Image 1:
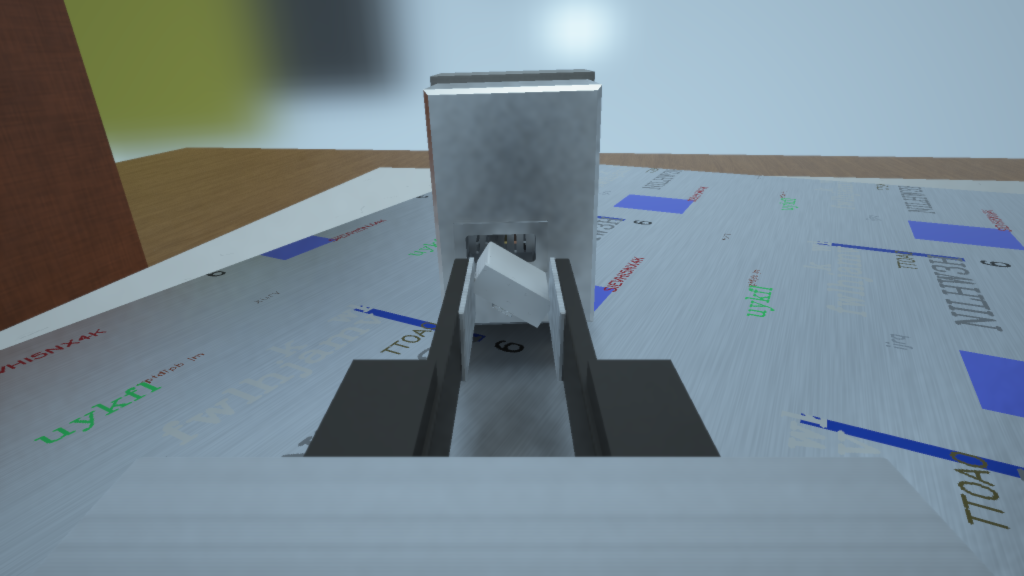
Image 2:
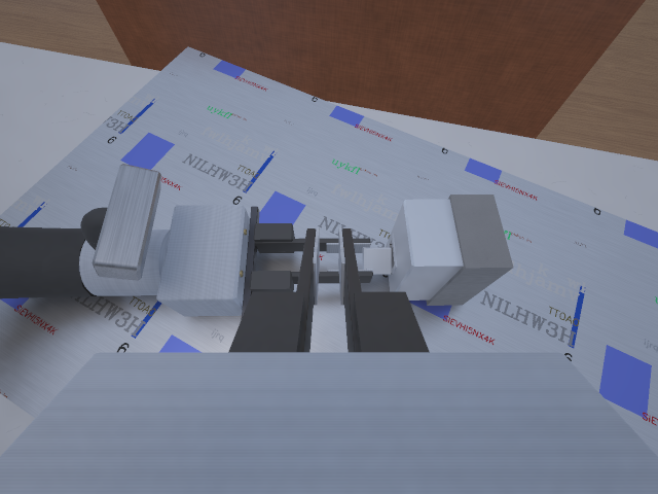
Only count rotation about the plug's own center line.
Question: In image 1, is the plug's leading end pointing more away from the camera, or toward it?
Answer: Away
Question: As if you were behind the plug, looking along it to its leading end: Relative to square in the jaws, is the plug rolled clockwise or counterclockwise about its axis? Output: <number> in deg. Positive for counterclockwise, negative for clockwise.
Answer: -32
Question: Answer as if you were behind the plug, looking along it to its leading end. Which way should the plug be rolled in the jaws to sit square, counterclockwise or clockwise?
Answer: Counterclockwise
